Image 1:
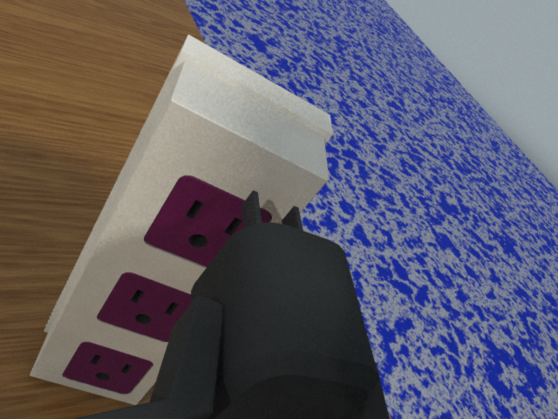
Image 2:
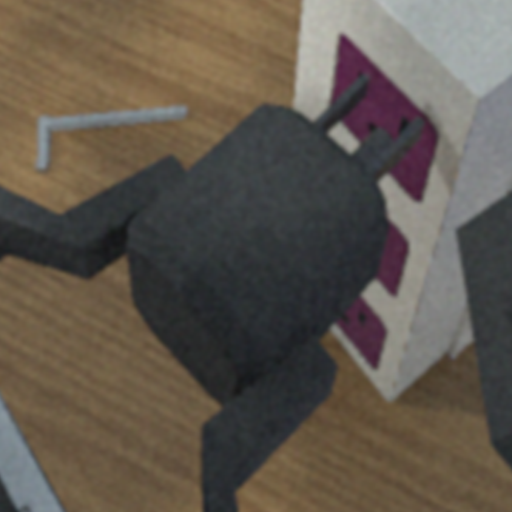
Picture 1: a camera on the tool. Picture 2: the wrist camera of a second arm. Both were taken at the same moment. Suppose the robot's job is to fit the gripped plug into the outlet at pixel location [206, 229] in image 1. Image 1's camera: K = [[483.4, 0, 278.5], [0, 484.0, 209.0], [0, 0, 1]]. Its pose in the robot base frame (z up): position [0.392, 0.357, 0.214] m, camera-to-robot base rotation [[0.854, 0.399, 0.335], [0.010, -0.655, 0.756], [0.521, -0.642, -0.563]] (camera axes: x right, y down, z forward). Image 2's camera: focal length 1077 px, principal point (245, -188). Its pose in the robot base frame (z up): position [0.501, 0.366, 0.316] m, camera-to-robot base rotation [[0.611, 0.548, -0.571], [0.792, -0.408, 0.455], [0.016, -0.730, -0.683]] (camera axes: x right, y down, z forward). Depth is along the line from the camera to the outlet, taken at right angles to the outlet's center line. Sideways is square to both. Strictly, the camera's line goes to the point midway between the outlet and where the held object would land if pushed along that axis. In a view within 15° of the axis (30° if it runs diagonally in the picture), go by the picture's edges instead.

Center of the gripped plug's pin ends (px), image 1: (260, 217)
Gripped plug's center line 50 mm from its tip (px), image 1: (281, 396)
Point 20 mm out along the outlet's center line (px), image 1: (197, 279)
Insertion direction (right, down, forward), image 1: [0.01, -0.65, 0.76]
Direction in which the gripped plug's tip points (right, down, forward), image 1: [-0.11, -0.70, 0.70]
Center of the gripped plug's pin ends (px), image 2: (389, 120)
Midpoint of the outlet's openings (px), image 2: (379, 119)
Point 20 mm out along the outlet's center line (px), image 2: (306, 173)
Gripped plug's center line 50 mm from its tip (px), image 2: (197, 313)
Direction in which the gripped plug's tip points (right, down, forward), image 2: [0.70, -0.48, 0.53]
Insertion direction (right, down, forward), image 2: [0.79, -0.41, 0.45]
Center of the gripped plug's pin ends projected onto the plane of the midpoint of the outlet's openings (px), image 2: (419, 98)
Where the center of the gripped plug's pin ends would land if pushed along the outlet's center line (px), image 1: (261, 199)
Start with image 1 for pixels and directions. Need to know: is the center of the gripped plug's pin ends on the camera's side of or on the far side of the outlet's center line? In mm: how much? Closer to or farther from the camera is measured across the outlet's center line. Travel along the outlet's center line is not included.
Camera's side, 14.1 mm
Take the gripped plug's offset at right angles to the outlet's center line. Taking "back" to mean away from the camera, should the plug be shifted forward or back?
back
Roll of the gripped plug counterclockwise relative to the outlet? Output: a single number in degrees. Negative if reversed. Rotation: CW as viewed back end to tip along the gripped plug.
0
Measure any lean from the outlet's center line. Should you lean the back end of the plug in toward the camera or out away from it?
toward
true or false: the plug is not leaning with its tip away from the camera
true
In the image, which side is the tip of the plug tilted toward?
Left
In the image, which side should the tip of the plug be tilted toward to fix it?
Right
